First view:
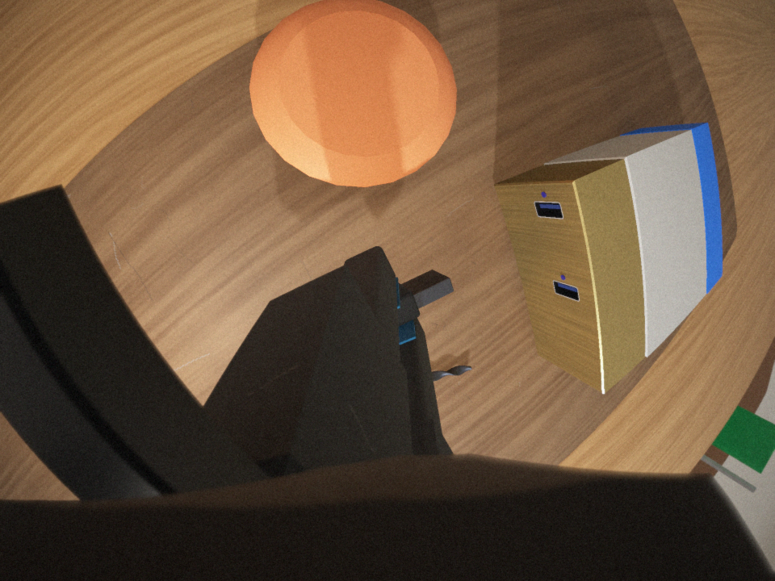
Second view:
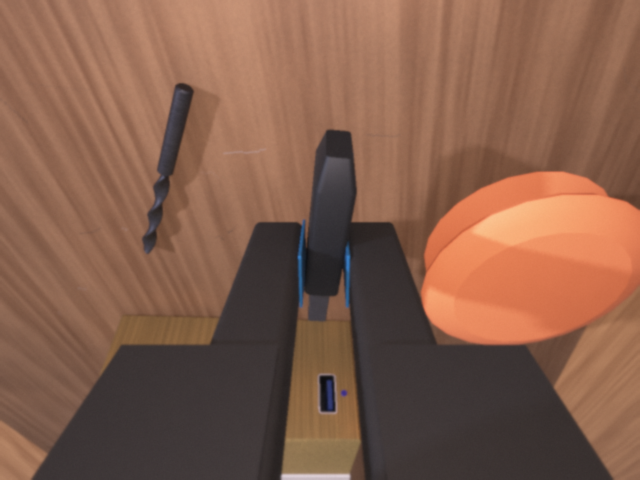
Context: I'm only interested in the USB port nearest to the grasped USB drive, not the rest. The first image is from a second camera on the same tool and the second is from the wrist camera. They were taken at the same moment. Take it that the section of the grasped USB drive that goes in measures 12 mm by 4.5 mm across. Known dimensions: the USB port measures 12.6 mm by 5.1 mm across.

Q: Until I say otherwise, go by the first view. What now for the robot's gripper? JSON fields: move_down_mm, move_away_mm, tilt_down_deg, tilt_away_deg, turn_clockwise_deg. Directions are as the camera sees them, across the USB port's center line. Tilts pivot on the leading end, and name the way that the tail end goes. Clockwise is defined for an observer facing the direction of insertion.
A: {"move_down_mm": -5.0, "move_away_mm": -5.4, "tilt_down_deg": 1, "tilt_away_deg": 0, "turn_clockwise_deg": -2}

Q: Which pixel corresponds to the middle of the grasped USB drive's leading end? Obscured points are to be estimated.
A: (443, 279)

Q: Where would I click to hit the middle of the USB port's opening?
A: (548, 209)

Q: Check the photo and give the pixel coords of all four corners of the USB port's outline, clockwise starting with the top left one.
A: (534, 202), (559, 202), (563, 218), (538, 216)

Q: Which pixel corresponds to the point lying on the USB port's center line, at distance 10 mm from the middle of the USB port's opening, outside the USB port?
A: (526, 220)

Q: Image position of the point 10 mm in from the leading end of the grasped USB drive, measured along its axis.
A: (413, 294)

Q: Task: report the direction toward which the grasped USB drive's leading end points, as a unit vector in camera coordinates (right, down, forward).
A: [0.89, -0.42, 0.17]

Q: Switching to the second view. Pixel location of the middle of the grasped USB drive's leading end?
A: (317, 302)

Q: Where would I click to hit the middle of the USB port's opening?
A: (327, 393)

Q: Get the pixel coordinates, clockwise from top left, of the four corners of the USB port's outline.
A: (319, 375), (334, 375), (336, 412), (319, 412)

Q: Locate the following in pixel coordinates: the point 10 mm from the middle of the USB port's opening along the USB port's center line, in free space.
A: (330, 377)

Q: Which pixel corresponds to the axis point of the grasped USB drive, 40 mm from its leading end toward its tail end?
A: (334, 176)

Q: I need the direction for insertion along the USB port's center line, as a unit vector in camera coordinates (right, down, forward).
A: [-0.09, 0.73, 0.68]

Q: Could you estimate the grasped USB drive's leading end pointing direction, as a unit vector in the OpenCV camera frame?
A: [-0.10, 0.73, 0.68]

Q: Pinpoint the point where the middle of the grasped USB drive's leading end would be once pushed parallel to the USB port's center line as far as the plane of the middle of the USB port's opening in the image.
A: (307, 383)

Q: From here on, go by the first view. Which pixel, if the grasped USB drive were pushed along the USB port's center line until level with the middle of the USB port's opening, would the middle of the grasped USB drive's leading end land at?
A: (546, 227)
